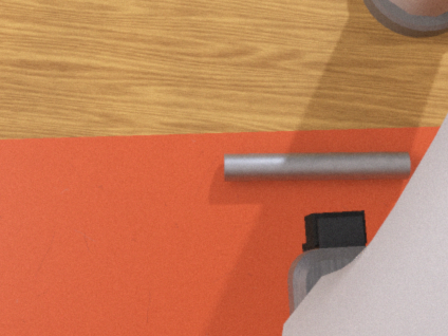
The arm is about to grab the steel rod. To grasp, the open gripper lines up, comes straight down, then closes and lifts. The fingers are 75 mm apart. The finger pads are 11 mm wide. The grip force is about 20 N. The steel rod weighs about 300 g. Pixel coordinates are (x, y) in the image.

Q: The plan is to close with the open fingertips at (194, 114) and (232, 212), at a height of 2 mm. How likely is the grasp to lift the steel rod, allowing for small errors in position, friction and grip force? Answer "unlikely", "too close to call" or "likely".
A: unlikely
